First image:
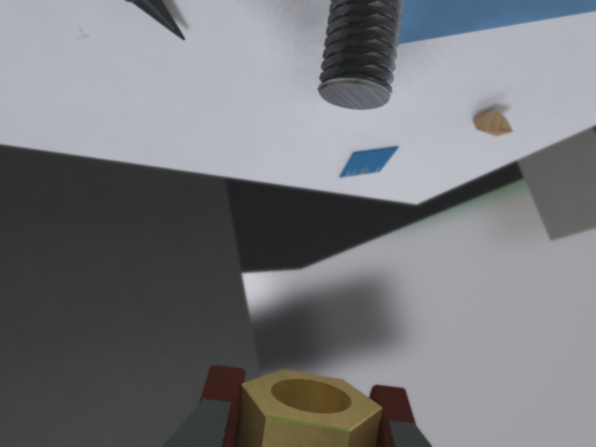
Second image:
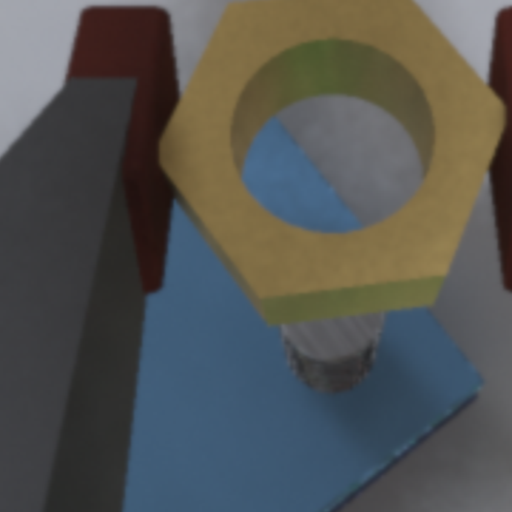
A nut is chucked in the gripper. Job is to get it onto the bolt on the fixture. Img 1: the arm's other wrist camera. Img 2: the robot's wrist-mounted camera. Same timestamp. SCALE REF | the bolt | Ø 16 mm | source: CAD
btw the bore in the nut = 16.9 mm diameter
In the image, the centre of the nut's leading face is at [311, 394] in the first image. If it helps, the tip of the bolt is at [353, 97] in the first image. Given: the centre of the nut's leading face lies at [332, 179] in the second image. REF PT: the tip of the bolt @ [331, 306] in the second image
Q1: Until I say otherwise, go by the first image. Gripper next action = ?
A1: It's lined up and straight, so guide it straight on.
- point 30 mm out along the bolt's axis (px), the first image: [334, 236]
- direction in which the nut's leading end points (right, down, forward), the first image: [0.14, -0.99, 0.05]
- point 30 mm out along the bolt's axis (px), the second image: [330, 260]
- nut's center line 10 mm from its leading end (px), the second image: [332, 146]
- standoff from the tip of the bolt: 63.2 mm
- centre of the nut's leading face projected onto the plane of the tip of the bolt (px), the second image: [332, 305]
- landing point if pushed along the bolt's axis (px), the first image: [352, 97]
